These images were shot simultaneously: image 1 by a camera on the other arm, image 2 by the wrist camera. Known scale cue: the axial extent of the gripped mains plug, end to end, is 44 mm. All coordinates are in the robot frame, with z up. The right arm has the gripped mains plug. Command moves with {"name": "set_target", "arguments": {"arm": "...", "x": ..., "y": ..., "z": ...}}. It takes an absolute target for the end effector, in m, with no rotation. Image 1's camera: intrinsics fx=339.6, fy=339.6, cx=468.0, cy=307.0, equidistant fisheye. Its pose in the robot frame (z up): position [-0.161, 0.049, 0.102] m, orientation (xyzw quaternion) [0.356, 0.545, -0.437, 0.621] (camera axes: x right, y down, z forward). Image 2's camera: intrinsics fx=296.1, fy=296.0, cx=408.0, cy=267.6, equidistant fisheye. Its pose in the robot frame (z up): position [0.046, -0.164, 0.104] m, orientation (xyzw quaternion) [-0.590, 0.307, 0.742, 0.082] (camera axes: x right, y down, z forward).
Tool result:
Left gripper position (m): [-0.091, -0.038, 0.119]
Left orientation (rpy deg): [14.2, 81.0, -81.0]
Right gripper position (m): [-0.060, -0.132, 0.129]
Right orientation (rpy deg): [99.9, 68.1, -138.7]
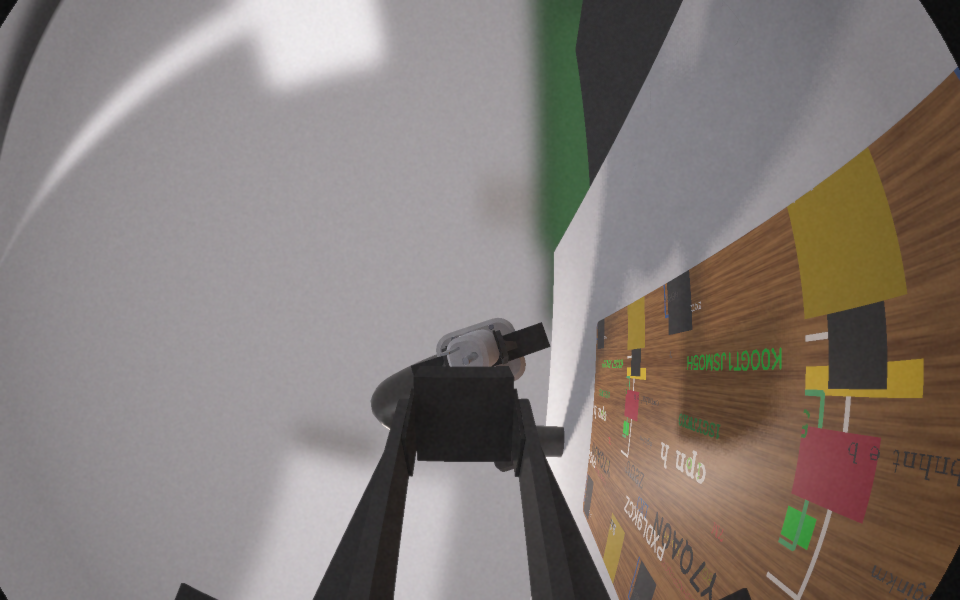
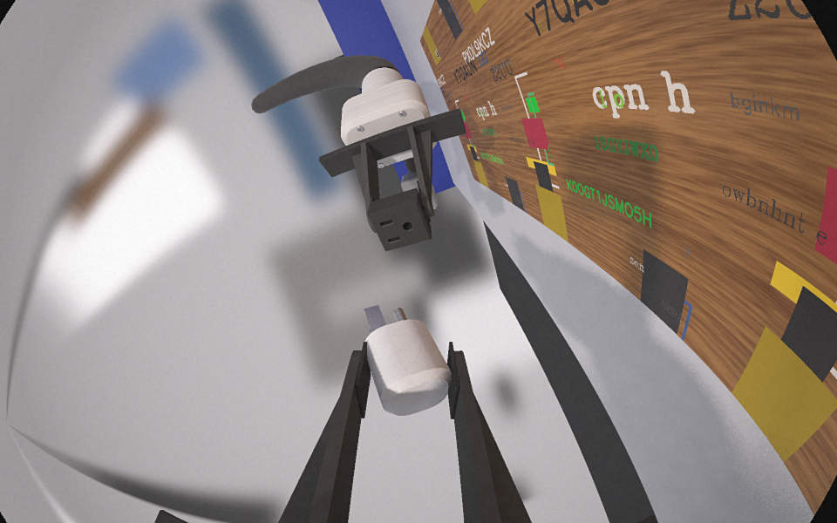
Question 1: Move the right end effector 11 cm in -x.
{"name": "set_target", "arguments": {"arm": "right", "x": -0.170, "y": -0.132, "z": 0.129}}
